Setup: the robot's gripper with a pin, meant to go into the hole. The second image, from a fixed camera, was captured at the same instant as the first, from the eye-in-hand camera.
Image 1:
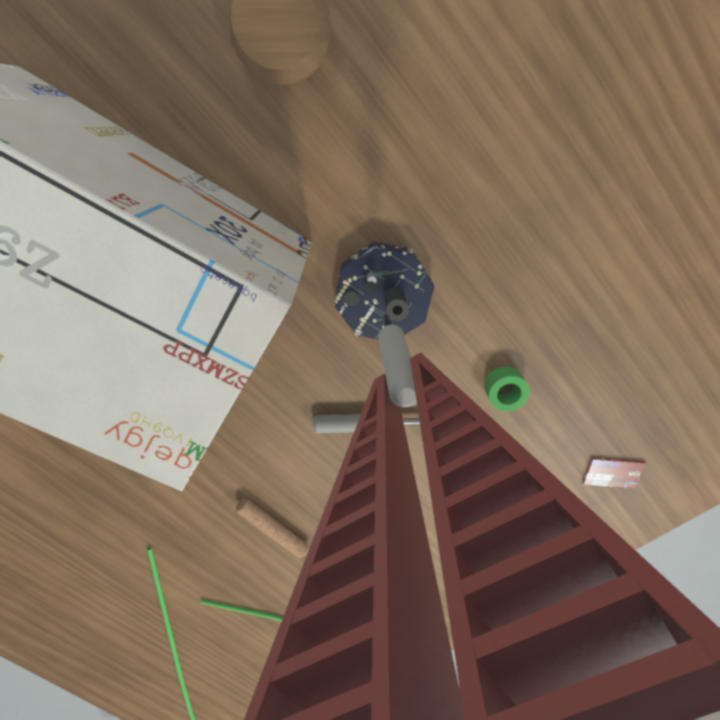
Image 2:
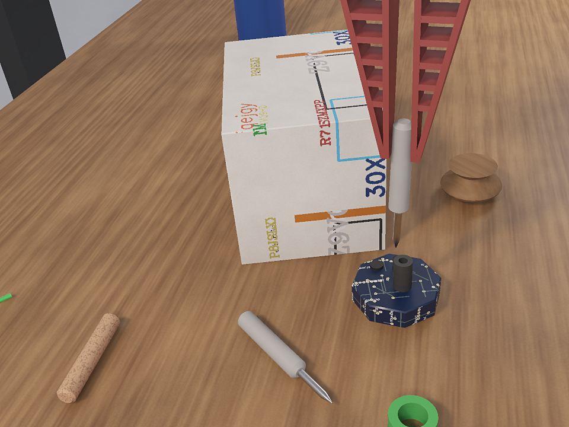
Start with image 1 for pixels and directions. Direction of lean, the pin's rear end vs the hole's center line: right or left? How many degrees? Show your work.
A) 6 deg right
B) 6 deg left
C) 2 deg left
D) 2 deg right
Leading end at (385, 314)
50 mm back along its center line: (398, 366)
If it were straight, that would be at (394, 369)
The difference has a component of 4.4 px right
At about 3.11 px/mm, that's 4.4 / 3.11 = 1.4 mm
Its rear end leans asin(1.4 / 50) = 2° that way, so its leading end points left
Final answer: D

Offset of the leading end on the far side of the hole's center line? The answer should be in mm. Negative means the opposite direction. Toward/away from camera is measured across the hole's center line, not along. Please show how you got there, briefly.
Image 1: leading end at (385, 314), hole at (397, 310)
Image 2: leading end at (395, 247), hole at (403, 260)
Let g be the gap along the axis, d the offset away from image 1's camera, and s the offset to the right in image 1
s ≈ -5.2 mm
In image 1 it looks 0.5 mm out along the axis: 0.35 g + 0.94 d + 0.03 s = 0.5
In image 2 it looks 6.4 mm out along the axis: 0.77 g - 0.54 d - 0.34 s = 6.4
Solving: g = 5.2 mm, d = -1.2 mm
Final answer: -1.2

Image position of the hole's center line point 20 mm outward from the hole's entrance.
(401, 328)

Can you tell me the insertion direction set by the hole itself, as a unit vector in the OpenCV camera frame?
[-0.01, -0.43, 0.90]

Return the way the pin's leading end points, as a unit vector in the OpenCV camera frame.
[-0.04, -0.42, 0.91]

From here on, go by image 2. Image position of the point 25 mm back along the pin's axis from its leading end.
(398, 206)

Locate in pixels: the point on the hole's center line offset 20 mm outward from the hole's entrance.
(404, 228)

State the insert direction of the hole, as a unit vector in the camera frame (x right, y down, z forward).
[0.08, 0.81, 0.58]

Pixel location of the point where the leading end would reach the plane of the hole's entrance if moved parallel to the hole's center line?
(395, 255)

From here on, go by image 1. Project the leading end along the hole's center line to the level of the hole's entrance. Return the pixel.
(384, 310)
